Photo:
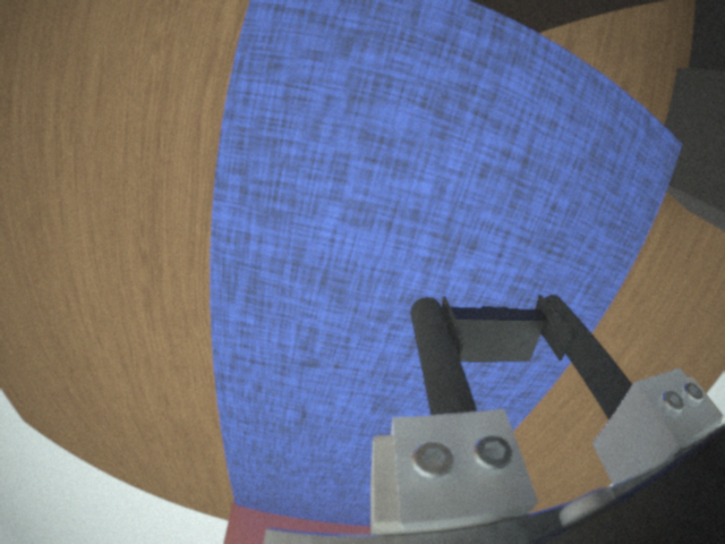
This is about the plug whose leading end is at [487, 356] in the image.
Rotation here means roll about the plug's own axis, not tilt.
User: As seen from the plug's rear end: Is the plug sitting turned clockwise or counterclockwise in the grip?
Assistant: Clockwise
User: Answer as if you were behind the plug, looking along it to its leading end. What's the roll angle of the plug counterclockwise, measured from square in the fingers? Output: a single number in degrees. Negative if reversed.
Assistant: -6
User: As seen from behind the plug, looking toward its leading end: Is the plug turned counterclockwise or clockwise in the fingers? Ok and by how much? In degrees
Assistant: 6° clockwise
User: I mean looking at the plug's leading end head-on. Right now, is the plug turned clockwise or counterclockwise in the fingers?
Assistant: Counterclockwise
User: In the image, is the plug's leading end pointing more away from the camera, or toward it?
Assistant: Away
